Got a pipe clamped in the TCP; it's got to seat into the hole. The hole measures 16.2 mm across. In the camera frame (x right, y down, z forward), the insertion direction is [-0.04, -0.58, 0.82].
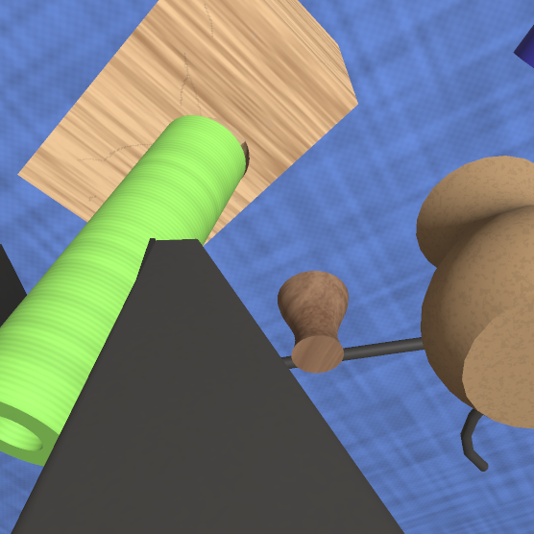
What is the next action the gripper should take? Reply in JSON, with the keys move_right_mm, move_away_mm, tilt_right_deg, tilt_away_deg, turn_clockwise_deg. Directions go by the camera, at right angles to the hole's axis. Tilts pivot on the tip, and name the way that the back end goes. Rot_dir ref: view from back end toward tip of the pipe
{"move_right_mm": 0.9, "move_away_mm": 4.0, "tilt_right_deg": 13, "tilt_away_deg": -14, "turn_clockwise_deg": 0}
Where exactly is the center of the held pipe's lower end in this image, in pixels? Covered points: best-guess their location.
(204, 154)
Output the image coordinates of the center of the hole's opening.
(208, 156)
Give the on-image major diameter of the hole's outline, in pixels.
83
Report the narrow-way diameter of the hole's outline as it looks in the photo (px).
73
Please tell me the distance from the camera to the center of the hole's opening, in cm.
11.3 cm
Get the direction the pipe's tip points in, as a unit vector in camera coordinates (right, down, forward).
[0.25, -0.67, 0.70]
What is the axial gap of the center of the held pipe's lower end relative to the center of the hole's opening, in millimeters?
8.2
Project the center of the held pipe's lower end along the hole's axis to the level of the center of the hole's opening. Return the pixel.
(208, 136)
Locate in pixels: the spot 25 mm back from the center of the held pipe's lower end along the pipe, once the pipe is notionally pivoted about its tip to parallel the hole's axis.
(185, 228)
